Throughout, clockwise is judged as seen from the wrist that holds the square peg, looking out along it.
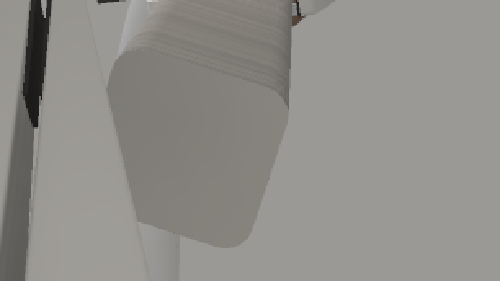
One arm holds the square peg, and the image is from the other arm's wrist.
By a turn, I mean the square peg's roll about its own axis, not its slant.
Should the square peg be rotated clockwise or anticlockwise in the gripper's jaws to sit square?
Clockwise
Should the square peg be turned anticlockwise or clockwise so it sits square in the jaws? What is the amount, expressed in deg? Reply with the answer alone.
Clockwise, 25 degrees
